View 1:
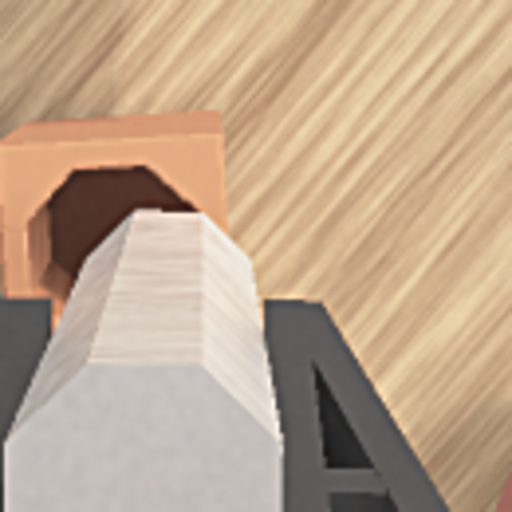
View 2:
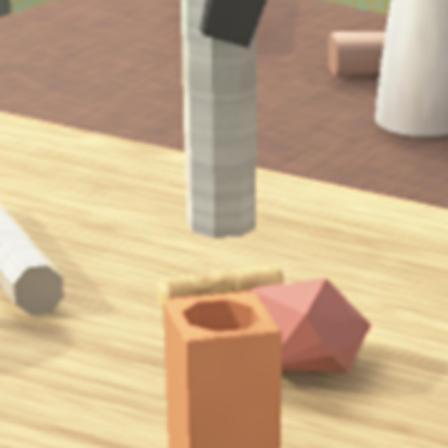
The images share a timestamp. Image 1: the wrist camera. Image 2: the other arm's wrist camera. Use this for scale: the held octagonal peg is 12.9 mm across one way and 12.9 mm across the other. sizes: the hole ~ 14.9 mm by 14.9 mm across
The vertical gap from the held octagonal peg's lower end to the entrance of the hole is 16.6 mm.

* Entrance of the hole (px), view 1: (114, 254)
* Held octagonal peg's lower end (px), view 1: (168, 293)
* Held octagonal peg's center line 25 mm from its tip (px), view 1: (162, 342)
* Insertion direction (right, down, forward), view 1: [-0.03, -0.10, 0.99]
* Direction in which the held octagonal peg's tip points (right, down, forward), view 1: [-0.03, -0.10, 0.99]
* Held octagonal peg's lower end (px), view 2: (221, 225)
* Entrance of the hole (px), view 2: (221, 314)
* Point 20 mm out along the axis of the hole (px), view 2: (220, 218)
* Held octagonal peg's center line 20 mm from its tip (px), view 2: (220, 123)
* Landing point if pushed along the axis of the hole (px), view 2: (222, 304)
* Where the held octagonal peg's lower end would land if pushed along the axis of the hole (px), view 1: (171, 267)
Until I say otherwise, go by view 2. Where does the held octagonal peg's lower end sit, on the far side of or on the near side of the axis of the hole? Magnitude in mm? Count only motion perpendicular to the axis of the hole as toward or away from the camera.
5 mm to the far side
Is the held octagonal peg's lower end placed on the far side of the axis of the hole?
Yes
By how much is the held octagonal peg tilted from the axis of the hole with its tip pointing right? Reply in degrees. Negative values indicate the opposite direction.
0
